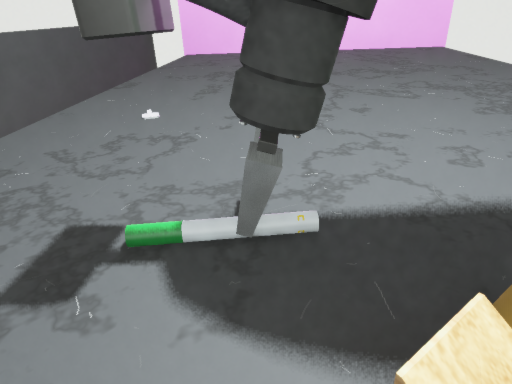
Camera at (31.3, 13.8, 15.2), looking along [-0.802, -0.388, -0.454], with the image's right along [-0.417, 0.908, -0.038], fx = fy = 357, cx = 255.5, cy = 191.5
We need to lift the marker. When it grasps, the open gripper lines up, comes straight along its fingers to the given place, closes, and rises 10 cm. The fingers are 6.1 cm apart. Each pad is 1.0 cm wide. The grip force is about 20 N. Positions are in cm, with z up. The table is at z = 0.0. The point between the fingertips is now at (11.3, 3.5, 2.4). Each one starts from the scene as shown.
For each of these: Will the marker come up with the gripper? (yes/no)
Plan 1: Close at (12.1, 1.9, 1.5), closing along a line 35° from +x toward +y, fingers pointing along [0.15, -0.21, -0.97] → no
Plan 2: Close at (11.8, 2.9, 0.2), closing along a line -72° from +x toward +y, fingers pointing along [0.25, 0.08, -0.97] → no
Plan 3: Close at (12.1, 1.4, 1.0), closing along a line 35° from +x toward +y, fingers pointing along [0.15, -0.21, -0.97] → yes
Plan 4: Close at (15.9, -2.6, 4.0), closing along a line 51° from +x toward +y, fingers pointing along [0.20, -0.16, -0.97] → no
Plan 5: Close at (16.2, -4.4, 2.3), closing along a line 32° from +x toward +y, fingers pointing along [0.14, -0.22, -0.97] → no
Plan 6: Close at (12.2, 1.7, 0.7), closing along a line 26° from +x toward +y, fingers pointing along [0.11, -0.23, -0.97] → yes
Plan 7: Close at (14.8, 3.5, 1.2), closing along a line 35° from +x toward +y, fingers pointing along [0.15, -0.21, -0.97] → no
